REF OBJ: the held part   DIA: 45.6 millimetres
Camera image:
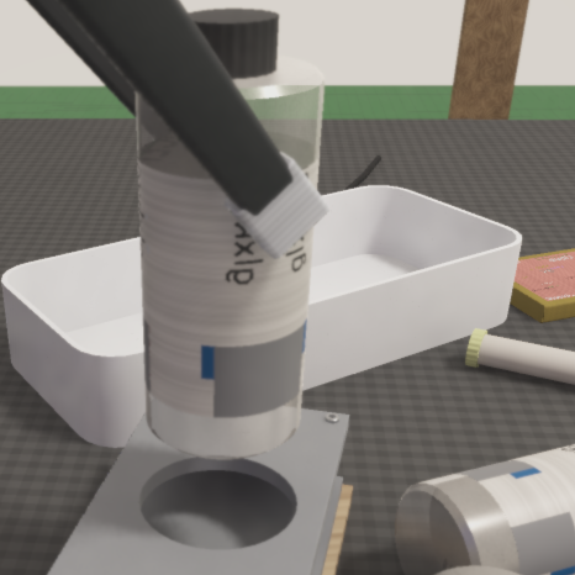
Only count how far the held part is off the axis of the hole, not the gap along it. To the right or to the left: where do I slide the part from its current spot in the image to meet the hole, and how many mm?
To the left, 1.0 mm
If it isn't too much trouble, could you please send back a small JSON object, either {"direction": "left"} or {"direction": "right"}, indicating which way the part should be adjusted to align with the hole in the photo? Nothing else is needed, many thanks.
{"direction": "left"}
